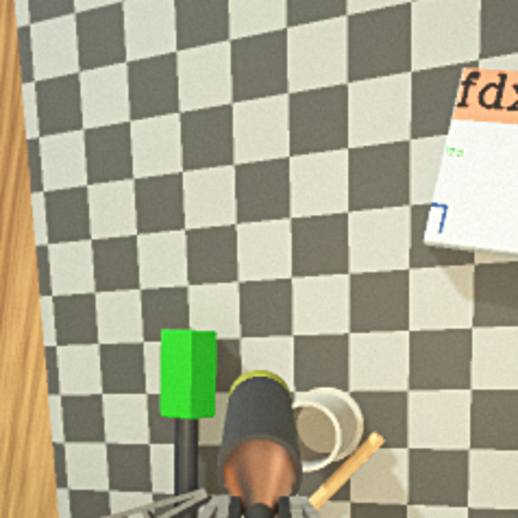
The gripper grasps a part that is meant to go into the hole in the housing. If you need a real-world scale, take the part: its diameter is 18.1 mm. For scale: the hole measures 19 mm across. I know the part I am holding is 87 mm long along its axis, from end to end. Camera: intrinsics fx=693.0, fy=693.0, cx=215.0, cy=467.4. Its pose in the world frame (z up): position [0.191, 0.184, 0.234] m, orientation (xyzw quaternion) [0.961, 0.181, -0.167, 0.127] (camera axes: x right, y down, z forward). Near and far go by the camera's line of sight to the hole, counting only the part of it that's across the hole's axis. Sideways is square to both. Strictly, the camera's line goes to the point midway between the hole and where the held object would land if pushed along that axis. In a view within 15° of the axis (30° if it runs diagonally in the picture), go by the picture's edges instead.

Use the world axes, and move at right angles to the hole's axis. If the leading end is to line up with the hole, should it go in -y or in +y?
-y
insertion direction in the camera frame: [0.37, -0.18, 0.91]
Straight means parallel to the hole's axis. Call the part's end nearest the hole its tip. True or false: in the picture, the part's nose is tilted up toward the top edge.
True
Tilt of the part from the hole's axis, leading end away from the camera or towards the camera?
away
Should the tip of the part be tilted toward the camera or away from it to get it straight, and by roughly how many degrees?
Toward the camera, 12°
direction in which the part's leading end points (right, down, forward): [0.06, -0.36, 0.93]
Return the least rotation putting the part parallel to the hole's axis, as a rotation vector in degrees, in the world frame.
[-3, -20, 0]
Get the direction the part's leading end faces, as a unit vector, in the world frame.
[-0.34, 0.06, -0.94]
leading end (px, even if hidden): [259, 399]
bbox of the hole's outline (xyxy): [276, 405, 336, 466]
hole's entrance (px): [305, 436]
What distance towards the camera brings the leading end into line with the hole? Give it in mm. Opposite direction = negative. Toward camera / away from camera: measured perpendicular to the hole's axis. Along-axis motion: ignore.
4.0
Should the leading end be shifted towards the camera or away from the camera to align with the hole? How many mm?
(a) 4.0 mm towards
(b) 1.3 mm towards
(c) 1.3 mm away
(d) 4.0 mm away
a
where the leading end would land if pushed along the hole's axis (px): [274, 395]
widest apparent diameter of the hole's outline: 62 px
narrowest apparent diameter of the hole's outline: 59 px
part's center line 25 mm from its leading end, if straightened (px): [229, 408]
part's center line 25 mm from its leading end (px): [259, 425]
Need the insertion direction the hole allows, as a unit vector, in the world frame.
[0.00, 0.00, -1.00]
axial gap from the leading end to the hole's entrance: 14.8 mm
